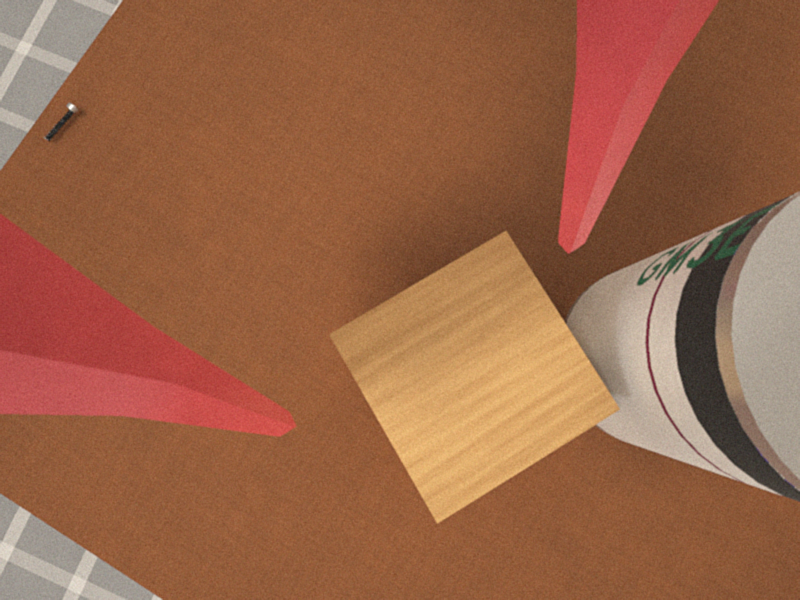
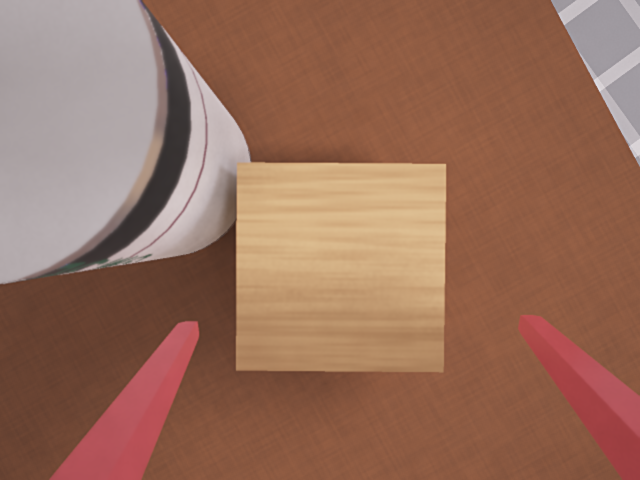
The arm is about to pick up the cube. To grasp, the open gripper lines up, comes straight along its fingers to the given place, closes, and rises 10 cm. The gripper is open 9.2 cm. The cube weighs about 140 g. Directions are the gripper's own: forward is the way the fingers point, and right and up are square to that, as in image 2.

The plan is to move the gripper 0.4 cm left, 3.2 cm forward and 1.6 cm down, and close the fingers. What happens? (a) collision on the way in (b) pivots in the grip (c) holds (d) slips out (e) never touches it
c

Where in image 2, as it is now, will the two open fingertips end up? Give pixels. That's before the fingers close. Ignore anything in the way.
(214, 318) and (463, 314)
